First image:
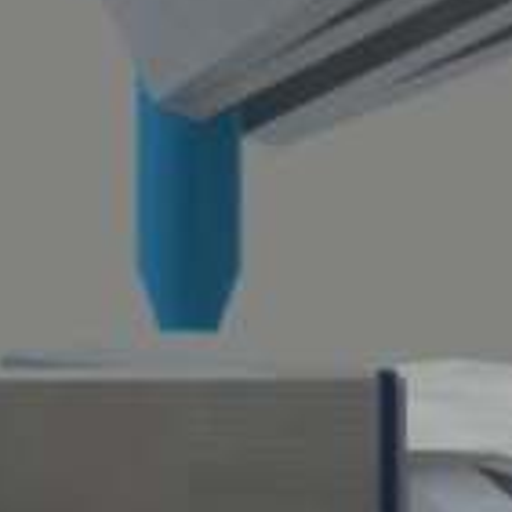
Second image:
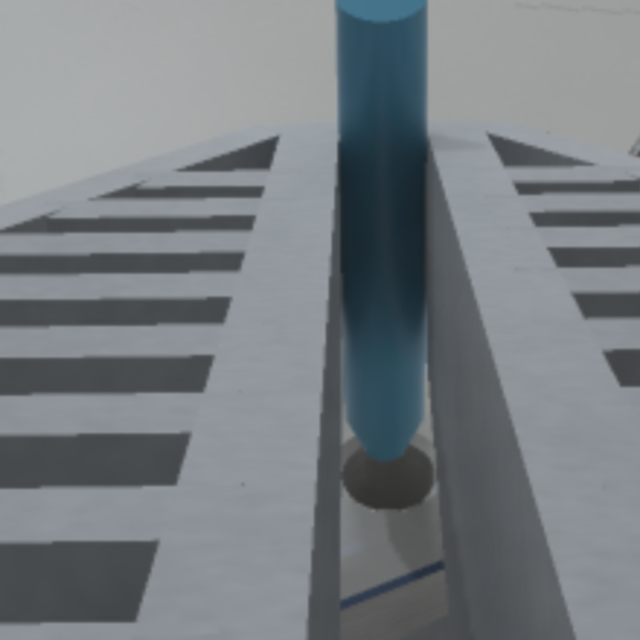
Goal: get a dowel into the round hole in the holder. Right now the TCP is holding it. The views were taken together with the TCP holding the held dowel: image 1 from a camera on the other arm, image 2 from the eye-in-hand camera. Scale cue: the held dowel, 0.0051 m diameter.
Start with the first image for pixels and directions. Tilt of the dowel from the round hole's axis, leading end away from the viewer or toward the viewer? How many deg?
0°
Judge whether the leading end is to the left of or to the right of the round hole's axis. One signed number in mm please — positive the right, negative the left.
0
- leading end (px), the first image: [188, 332]
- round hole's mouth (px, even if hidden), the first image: [190, 379]
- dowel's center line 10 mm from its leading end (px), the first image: [188, 125]
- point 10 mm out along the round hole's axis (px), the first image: [189, 172]
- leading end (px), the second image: [384, 444]
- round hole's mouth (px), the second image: [388, 468]
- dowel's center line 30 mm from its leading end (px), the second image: [382, 72]
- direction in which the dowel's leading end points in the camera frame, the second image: [0.01, 0.83, 0.56]
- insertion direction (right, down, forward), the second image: [0.00, 0.83, 0.56]
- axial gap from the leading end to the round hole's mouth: 2 mm
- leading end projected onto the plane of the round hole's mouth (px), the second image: [385, 468]
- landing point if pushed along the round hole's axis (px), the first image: [188, 379]
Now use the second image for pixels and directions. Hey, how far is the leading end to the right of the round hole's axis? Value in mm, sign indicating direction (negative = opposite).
0
